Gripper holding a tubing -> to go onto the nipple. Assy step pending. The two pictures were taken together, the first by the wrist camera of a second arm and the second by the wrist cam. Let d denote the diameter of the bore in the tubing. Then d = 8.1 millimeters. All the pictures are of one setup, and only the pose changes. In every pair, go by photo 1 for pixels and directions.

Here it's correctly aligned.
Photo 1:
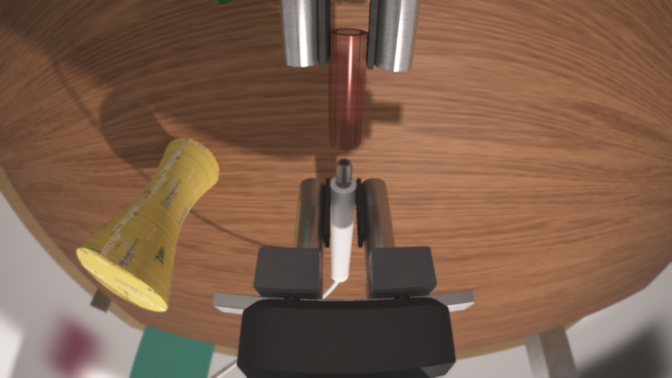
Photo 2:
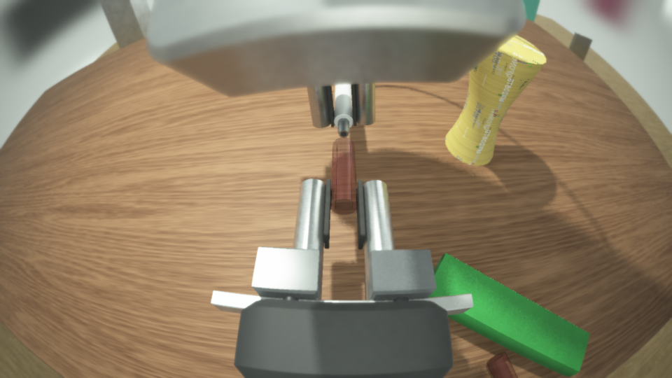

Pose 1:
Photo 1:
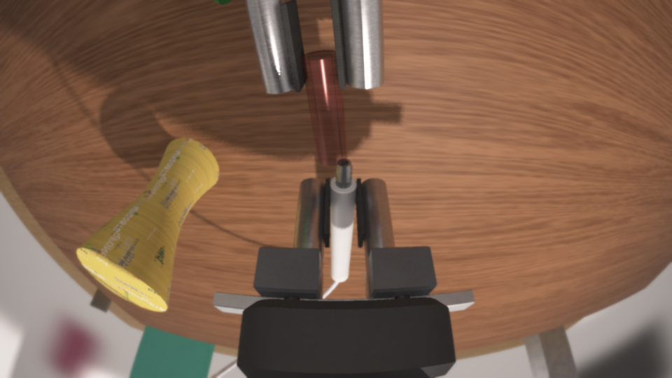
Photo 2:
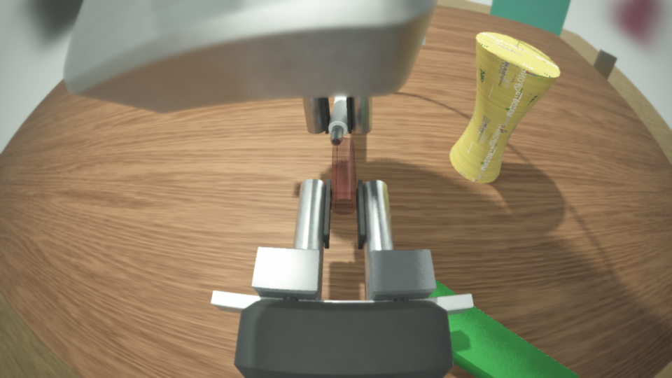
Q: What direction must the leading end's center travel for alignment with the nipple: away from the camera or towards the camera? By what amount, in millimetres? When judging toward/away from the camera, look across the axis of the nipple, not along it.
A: 0.5 mm towards
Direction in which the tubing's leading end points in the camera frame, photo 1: [0.09, 0.71, 0.70]

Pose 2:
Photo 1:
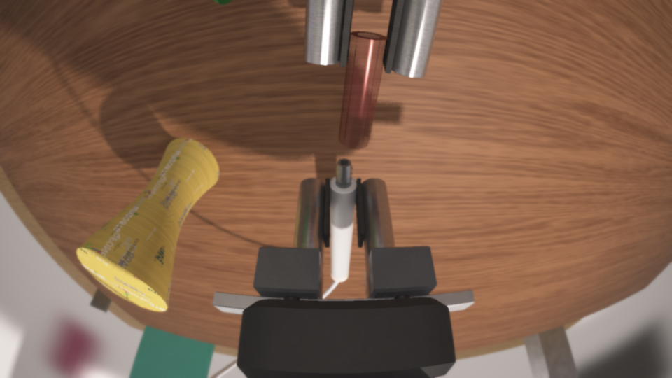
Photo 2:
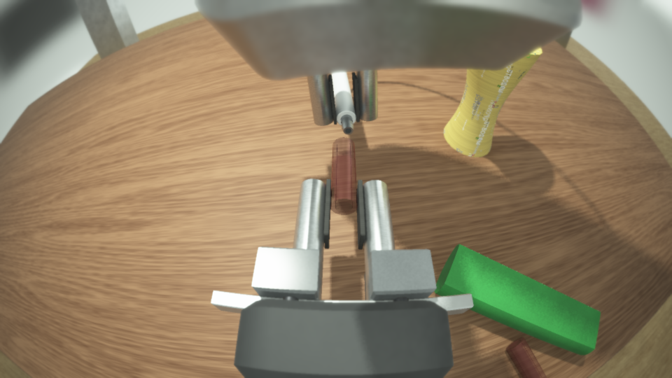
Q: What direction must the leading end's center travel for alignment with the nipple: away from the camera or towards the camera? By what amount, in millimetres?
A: 3.6 mm towards
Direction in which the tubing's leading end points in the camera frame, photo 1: [-0.08, 0.70, 0.71]

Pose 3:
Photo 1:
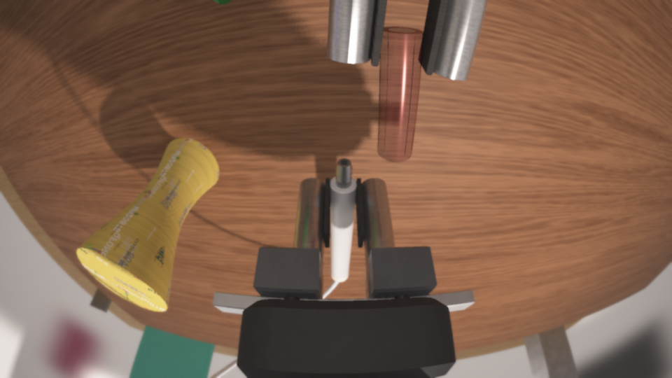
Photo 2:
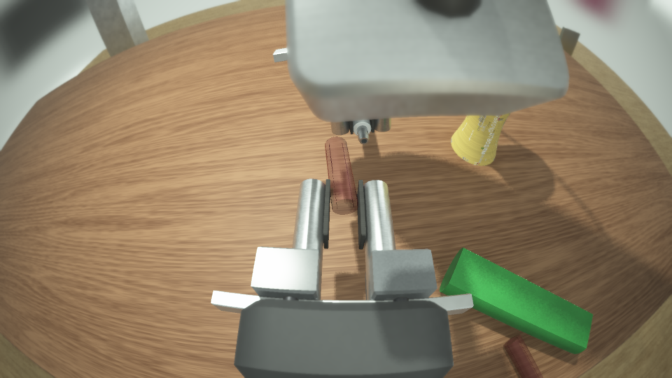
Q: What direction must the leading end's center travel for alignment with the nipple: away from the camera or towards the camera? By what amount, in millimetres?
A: 8.3 mm away
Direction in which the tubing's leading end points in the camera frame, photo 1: [0.06, 0.72, 0.69]

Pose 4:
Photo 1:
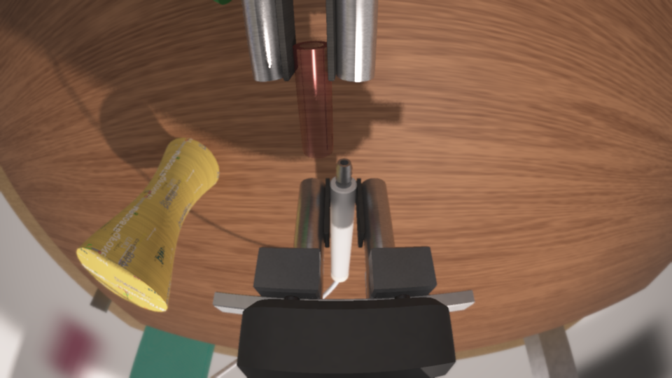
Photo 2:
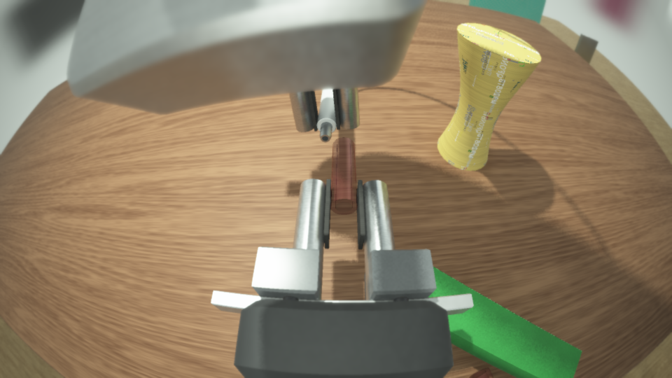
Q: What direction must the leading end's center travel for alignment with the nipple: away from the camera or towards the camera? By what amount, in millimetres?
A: 1.4 mm towards
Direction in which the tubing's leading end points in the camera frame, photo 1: [0.01, 0.71, 0.71]
